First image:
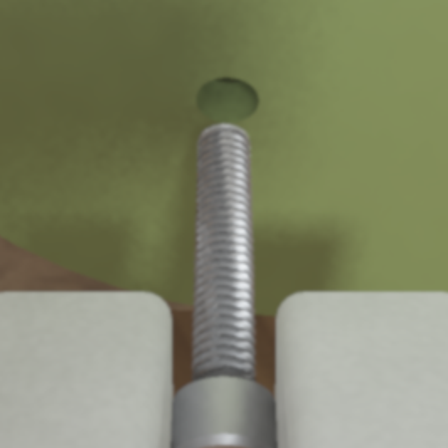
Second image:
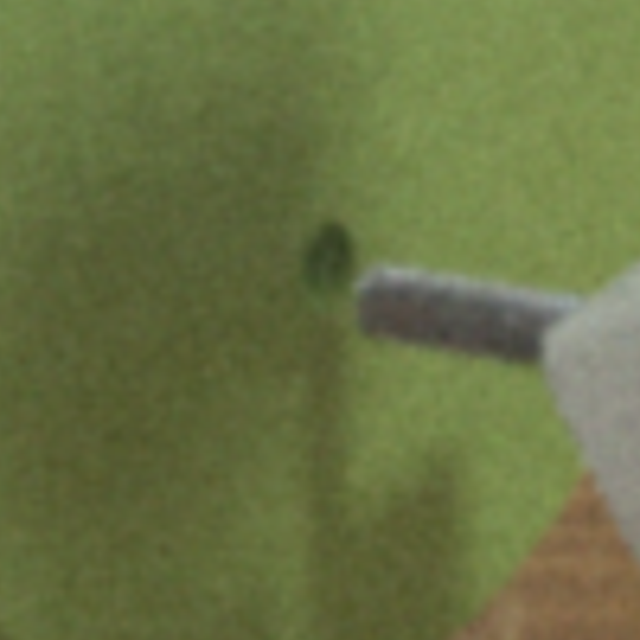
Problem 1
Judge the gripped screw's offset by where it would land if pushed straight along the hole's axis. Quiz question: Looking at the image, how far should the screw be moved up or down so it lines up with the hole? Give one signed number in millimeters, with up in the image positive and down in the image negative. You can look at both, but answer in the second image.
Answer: +1.7 mm
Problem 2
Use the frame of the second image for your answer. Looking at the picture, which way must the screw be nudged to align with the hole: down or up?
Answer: Up
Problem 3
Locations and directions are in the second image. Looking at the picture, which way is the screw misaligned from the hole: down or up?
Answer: Down
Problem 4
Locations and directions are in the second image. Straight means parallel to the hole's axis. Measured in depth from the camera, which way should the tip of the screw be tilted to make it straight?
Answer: Away from the camera
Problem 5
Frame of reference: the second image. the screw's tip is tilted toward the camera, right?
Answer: yes
